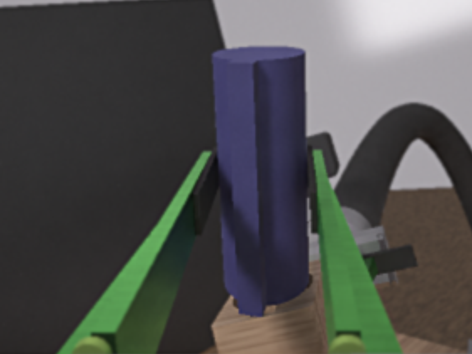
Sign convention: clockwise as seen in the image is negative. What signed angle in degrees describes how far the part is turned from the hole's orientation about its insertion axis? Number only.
-6.7

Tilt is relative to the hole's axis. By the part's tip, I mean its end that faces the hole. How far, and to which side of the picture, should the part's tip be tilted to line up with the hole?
11.1° to the right

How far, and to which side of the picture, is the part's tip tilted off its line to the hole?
11.1° to the left

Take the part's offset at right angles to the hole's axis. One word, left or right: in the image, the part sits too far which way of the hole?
left

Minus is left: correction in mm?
0.9 mm

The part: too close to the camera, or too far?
Too close

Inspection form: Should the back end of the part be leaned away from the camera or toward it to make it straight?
The back end should be leaned 18.8° away from the camera.
